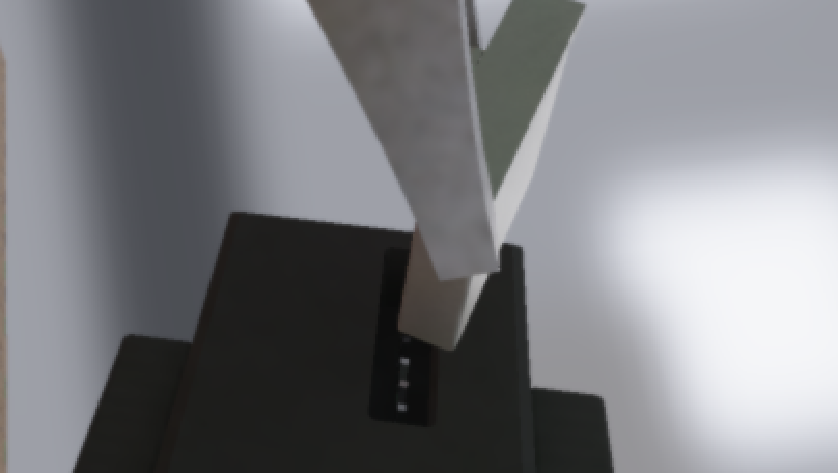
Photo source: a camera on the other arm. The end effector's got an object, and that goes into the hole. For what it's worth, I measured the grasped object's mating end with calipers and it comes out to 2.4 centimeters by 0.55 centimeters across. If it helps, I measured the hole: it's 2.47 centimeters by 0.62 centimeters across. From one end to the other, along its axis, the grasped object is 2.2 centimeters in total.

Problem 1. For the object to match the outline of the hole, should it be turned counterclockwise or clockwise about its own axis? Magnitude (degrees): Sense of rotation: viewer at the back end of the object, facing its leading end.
18° counterclockwise
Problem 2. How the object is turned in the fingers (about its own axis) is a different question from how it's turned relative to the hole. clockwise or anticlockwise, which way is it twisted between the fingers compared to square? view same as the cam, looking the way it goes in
clockwise
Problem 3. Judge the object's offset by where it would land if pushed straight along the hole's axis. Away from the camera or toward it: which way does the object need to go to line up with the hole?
toward
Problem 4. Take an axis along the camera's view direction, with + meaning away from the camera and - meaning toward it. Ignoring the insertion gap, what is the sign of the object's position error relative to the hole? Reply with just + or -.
+
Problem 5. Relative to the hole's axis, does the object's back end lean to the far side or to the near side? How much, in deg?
13° to the near side
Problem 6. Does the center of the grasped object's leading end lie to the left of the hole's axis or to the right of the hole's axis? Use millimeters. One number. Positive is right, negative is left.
4
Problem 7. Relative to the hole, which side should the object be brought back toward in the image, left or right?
Left
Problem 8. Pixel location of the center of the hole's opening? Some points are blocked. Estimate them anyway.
[408, 328]
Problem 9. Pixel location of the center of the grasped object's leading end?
[468, 247]
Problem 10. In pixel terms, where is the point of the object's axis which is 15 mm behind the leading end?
[493, 142]
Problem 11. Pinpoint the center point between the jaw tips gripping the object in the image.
[468, 166]
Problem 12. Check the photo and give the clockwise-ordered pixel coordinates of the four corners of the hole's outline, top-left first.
[384, 246], [442, 253], [436, 428], [367, 419]
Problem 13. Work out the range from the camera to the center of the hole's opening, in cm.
10.8 cm
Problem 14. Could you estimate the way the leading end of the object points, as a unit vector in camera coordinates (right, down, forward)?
[0.00, 0.64, 0.77]
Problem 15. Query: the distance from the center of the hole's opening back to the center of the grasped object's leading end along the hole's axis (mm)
8
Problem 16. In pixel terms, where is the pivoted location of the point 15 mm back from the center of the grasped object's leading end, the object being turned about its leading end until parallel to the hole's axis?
[493, 117]
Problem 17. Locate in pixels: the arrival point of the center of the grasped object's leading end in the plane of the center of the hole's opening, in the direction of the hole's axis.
[456, 311]
